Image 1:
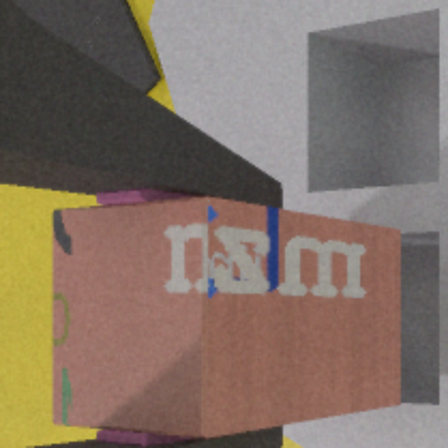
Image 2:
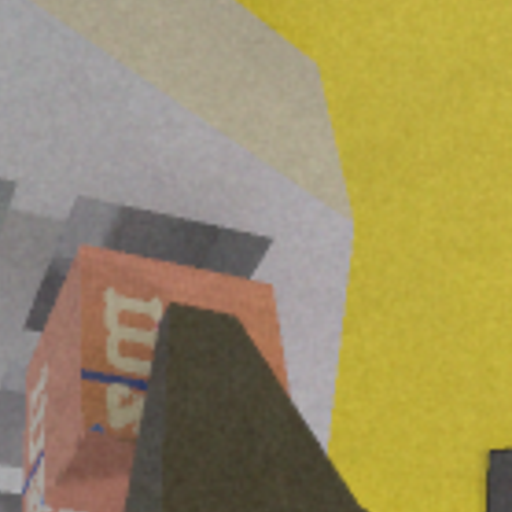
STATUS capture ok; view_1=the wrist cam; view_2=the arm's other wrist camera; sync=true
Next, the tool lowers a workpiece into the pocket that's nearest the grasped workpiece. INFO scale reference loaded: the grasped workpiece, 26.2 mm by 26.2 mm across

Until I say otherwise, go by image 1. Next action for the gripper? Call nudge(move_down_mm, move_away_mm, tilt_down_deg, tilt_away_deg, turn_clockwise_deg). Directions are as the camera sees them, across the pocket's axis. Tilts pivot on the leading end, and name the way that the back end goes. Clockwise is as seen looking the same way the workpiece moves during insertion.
nudge(0.2, 0.1, 0, 0, 0)
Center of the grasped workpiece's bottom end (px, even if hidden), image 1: (334, 317)
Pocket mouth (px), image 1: (371, 318)
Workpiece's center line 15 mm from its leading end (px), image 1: (242, 317)
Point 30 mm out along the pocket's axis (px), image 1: (183, 318)
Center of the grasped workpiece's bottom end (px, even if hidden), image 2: (144, 326)
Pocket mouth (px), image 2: (143, 285)
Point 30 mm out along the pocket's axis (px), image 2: (153, 464)
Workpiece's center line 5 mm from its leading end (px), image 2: (146, 354)
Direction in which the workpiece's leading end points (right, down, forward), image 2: [0.00, -0.76, 0.65]
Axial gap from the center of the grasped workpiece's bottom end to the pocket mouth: 7.4 mm
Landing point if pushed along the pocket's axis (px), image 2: (142, 286)
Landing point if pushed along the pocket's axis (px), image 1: (371, 317)
